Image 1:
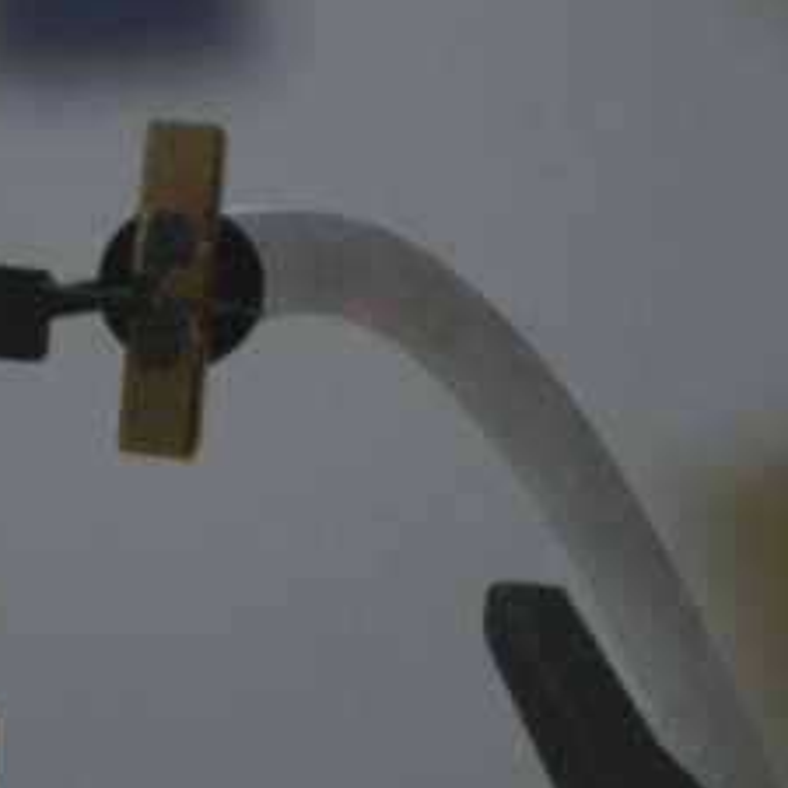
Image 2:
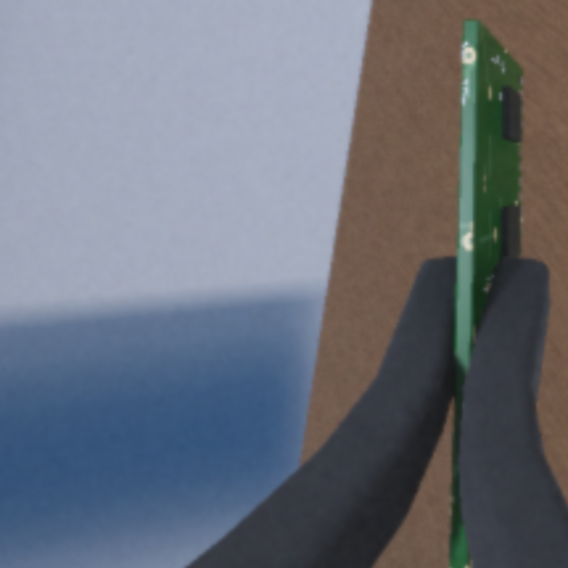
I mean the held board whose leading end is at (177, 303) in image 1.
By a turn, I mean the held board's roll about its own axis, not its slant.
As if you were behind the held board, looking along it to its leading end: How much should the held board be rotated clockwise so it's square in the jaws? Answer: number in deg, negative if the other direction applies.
2
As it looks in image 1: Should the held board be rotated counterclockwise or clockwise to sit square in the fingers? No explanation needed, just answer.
Counterclockwise
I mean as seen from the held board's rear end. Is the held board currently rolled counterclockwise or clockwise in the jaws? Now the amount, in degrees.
Counterclockwise, 2°
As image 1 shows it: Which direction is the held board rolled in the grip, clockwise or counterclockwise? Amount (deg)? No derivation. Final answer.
Clockwise, 2°
